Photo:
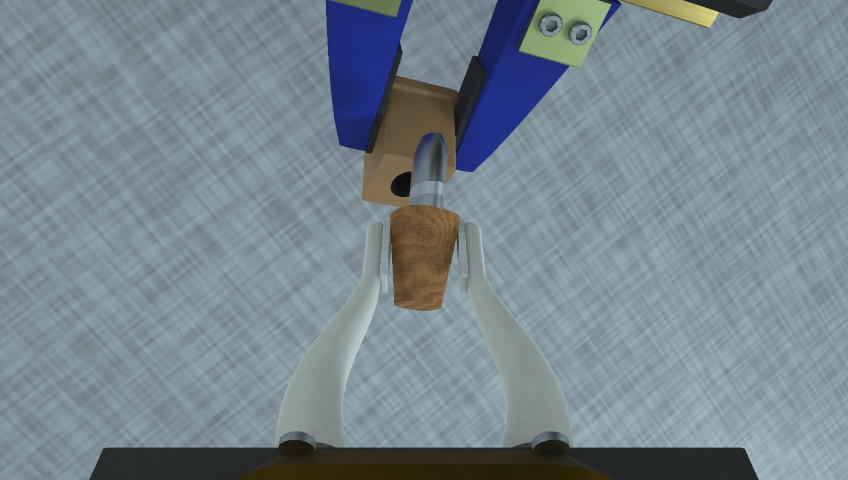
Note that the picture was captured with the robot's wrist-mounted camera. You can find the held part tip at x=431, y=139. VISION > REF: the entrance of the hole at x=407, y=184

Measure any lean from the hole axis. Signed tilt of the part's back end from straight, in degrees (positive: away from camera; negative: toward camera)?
+10°
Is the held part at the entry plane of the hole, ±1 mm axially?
Yes
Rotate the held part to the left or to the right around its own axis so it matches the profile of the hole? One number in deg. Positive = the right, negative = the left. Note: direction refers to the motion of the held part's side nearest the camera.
-8
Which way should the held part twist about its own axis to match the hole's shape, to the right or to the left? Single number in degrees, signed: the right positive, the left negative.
-8
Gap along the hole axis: 1 mm
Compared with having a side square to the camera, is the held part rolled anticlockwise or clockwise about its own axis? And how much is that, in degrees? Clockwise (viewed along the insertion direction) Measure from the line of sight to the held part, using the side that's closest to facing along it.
26 deg clockwise
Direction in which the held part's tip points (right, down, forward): [0.08, -0.95, 0.30]
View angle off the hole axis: 58 deg
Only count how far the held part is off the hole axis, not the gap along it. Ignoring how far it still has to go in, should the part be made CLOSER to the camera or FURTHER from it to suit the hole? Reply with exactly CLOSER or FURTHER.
FURTHER
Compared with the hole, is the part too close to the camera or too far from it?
Too close
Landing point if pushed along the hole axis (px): x=431, y=136
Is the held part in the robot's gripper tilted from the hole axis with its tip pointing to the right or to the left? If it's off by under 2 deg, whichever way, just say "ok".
Right
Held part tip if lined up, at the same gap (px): x=407, y=187
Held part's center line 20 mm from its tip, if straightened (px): x=431, y=211
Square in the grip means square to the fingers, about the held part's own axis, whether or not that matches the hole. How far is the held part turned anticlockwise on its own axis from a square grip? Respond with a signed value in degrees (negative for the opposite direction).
-27
